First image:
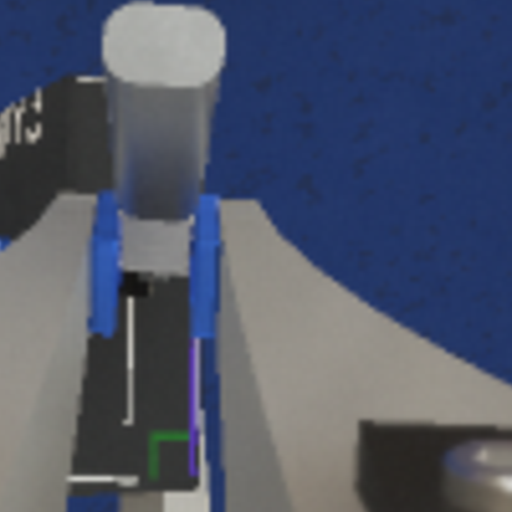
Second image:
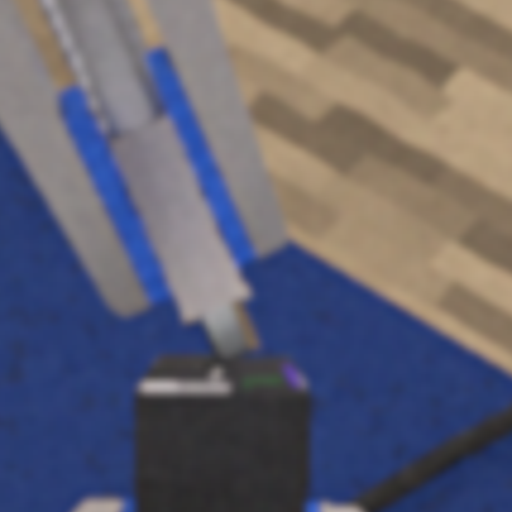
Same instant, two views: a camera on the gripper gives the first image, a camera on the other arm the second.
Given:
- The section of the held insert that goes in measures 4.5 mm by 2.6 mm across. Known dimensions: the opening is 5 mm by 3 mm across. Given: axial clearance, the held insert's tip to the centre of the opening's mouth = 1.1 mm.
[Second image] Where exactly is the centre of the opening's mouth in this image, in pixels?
(219, 368)
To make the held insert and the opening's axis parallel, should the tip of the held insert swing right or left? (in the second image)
left
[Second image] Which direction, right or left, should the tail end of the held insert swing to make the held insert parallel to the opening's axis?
right
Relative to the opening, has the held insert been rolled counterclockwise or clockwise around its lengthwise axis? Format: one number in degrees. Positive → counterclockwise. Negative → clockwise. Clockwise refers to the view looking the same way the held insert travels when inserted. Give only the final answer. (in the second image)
-6
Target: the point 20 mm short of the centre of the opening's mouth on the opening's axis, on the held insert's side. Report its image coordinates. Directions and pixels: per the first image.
(227, 253)
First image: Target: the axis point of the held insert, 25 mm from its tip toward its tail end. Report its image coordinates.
(158, 186)
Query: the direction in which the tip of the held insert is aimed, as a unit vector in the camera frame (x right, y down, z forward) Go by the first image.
[0.04, 0.29, 0.96]
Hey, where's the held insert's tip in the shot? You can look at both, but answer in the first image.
(155, 267)
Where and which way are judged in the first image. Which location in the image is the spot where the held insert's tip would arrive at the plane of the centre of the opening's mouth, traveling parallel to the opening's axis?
(150, 268)
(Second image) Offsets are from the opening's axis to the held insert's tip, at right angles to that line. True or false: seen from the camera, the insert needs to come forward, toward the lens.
True
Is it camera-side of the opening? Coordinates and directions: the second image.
No.
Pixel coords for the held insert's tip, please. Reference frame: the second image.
(238, 356)
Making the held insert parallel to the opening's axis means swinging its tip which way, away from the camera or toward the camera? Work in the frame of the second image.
away
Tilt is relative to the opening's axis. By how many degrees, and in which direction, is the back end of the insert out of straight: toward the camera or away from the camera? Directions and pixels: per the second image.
8°, away from the camera
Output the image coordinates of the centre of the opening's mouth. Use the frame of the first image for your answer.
(134, 281)
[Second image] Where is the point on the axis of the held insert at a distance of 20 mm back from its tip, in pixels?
(156, 165)
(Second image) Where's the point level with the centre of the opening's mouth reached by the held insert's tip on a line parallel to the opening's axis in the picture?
(237, 367)
